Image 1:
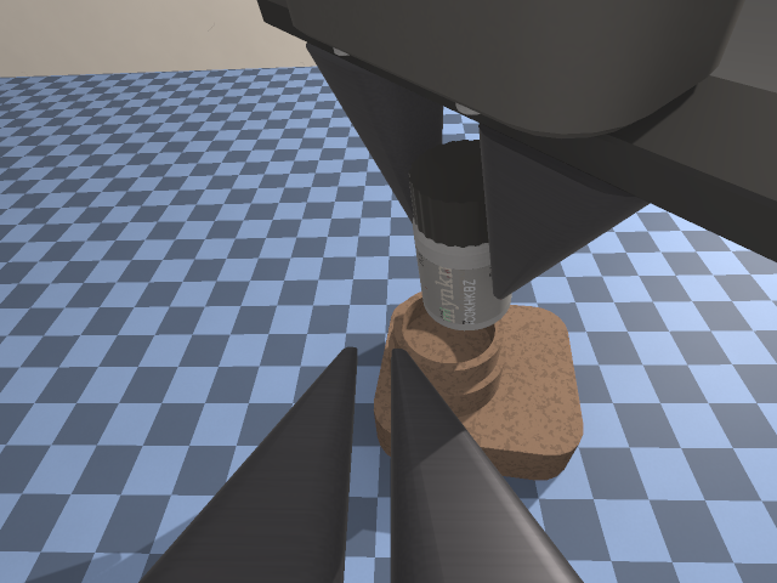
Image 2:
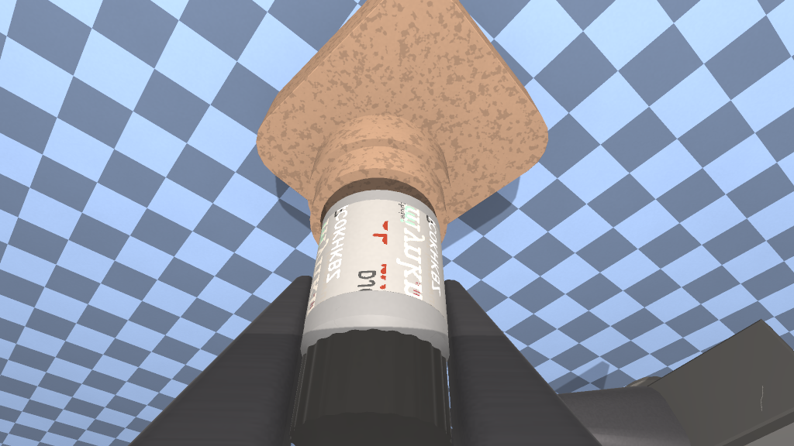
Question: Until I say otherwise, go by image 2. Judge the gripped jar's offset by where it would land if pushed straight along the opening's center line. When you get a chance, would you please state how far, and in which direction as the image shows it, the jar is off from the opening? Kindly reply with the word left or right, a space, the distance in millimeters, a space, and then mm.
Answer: right 0.6 mm

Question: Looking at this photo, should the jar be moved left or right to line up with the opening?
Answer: It should be moved left.

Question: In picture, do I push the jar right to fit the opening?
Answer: No

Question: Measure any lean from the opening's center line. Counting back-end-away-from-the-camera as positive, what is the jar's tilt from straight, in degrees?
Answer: 7 degrees

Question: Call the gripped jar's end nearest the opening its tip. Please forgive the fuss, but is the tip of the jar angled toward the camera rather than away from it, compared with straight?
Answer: Yes

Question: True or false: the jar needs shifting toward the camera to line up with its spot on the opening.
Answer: False

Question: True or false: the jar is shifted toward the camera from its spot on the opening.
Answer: True

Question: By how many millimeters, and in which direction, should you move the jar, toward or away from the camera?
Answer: 6.1 mm away from the camera
